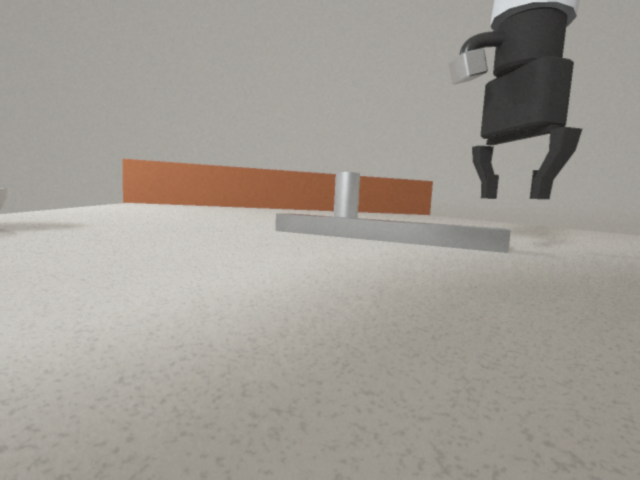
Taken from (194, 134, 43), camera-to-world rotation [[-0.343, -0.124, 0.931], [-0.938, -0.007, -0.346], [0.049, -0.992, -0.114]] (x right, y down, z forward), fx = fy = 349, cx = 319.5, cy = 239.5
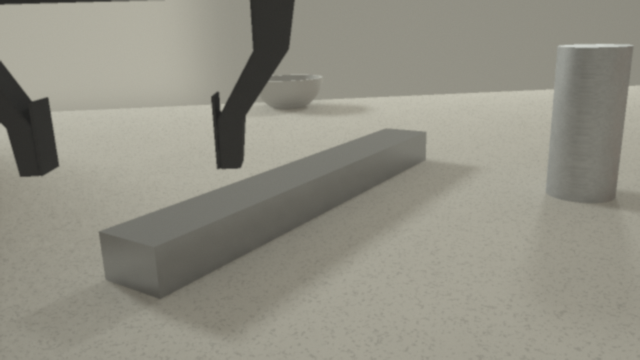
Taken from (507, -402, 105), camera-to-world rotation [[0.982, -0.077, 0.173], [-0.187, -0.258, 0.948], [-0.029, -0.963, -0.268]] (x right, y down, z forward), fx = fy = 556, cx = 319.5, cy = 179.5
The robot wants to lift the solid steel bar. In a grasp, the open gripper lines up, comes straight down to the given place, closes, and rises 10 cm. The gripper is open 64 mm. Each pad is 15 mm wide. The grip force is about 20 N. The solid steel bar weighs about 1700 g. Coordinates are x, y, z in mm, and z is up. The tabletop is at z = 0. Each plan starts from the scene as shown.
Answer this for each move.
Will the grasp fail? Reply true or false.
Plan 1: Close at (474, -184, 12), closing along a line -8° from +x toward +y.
true
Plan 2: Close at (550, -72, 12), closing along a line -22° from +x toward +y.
true
